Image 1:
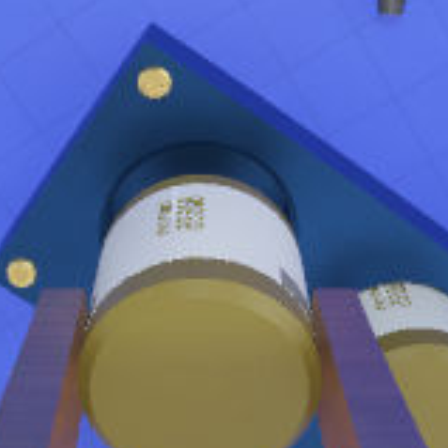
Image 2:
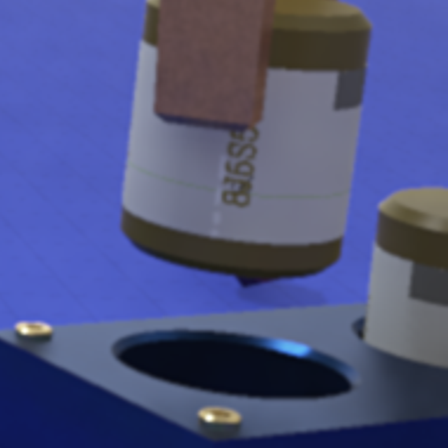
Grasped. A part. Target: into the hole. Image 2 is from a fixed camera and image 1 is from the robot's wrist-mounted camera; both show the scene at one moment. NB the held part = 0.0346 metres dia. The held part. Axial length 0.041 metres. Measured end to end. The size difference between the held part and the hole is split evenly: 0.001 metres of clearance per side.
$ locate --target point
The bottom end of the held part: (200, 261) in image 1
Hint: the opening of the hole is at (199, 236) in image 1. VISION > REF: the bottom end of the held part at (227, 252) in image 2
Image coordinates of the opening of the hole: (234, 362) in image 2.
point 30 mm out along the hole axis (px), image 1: (200, 309)
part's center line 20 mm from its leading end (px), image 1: (199, 319)
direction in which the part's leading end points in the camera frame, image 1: [0.02, -0.45, 0.89]
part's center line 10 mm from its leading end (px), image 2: (235, 191)
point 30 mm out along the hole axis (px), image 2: (253, 179)
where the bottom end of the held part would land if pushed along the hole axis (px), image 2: (216, 359)
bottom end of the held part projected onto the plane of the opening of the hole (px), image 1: (199, 222)
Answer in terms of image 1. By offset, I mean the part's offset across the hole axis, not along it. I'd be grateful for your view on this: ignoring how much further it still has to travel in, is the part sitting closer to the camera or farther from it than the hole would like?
closer
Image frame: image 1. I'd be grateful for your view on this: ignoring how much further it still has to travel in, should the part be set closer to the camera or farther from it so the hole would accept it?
farther
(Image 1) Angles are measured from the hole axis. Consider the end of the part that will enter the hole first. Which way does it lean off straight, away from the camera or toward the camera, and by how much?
Toward the camera, 2°
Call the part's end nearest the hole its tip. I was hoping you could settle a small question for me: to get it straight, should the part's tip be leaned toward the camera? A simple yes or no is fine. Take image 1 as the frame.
No
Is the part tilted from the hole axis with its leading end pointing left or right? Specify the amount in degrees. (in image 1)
right, 1°
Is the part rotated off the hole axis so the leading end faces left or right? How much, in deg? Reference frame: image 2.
left, 1°
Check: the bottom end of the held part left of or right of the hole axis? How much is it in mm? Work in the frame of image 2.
left, 3 mm
